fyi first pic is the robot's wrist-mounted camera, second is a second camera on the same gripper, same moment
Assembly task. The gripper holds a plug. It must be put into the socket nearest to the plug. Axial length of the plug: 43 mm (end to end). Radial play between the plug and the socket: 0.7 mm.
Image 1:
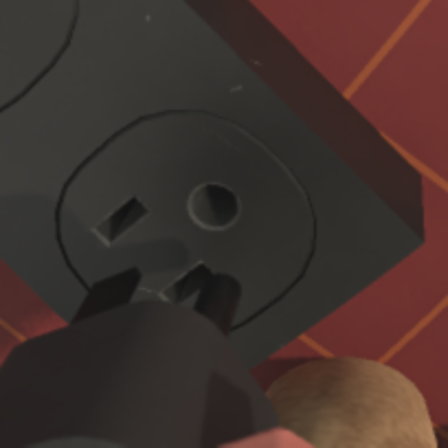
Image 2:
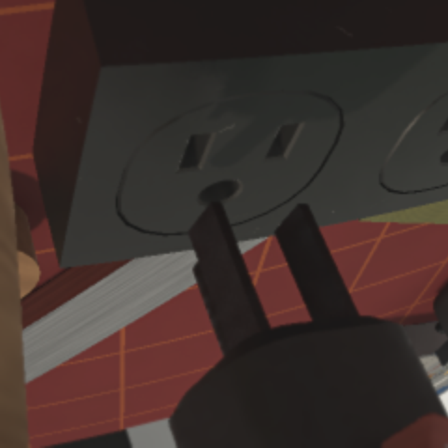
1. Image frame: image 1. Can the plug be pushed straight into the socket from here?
No. Swing the plug's rear end 2° nearer to the camera, pivoting on its tip. Twist it 14° anticlockwise, as seen from its rear end. Move the plug 3.6 mm to the left and 3.1 mm nearer to the camera. Then push it straight in.
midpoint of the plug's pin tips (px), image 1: (180, 303)
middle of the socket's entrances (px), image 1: (181, 232)
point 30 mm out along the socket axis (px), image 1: (118, 361)
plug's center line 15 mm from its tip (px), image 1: (149, 378)
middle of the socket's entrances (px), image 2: (230, 170)
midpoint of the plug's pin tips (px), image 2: (229, 238)
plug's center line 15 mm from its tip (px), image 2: (270, 342)
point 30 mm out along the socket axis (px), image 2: (315, 369)
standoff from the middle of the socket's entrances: 10.9 mm
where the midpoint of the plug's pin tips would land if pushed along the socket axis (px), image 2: (202, 168)
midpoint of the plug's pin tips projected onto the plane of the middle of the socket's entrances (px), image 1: (198, 261)
